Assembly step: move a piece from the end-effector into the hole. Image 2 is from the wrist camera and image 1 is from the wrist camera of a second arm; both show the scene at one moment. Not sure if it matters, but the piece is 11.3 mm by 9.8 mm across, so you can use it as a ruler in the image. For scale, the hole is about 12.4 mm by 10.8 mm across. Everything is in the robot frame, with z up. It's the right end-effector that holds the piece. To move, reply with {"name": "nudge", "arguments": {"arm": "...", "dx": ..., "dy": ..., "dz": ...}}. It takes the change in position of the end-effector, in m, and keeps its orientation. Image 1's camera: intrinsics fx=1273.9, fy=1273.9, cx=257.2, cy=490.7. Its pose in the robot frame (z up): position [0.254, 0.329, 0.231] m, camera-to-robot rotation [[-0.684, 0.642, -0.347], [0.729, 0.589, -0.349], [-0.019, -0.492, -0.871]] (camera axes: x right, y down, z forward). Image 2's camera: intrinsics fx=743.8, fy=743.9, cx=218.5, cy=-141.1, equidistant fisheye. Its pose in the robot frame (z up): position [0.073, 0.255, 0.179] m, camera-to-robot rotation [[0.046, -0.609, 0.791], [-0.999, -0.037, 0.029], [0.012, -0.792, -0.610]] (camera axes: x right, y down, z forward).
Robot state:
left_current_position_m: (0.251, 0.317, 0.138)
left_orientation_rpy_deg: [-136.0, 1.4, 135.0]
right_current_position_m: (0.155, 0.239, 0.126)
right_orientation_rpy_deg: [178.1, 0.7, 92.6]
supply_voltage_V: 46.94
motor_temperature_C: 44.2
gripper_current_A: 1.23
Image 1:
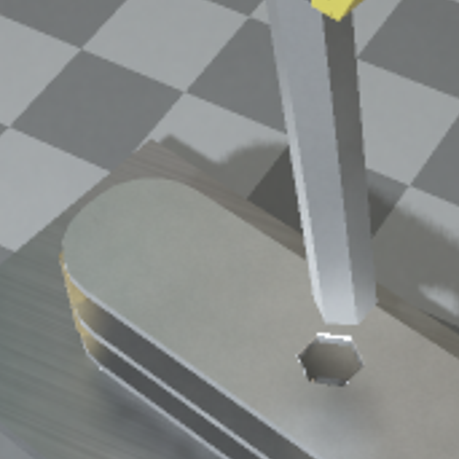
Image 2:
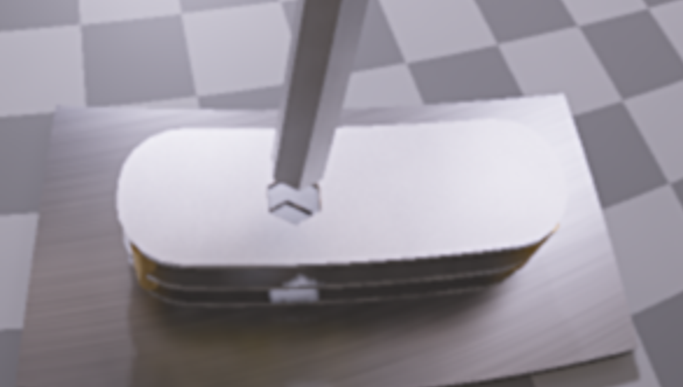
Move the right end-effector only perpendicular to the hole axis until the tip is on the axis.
{"name": "nudge", "arguments": {"arm": "right", "dx": 0.002, "dy": -0.001, "dz": 0.000}}
